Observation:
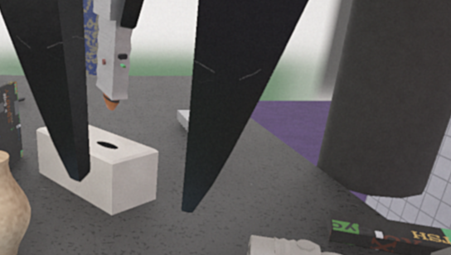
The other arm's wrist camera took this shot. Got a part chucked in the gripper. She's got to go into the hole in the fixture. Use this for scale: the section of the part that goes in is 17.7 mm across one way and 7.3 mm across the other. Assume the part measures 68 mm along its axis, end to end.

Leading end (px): (110, 108)
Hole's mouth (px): (107, 145)
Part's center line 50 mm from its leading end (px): (115, 13)
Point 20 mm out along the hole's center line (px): (107, 110)
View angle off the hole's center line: 71.9 degrees
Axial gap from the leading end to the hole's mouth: 20.2 mm
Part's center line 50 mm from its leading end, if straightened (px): (111, 12)
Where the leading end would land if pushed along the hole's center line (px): (110, 142)
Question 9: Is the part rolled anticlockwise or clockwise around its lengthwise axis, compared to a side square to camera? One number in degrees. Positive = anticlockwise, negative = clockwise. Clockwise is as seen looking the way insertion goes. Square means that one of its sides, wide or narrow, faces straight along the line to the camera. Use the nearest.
+22.3
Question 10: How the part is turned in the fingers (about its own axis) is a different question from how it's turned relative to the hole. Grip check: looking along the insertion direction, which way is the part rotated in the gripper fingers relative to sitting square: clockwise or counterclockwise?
Counterclockwise
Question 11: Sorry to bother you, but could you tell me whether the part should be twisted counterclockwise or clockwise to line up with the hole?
Counterclockwise
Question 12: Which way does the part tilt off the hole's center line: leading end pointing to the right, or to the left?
Left
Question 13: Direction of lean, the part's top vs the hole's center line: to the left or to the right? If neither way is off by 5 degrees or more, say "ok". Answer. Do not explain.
ok
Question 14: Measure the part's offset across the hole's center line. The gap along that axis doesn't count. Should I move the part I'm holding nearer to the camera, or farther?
I should move it nearer.
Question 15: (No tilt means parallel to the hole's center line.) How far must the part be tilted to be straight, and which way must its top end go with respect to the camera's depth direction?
7.8 degrees, top end away from the camera
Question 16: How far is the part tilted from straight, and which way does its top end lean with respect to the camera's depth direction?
7.8 degrees, top end toward the camera
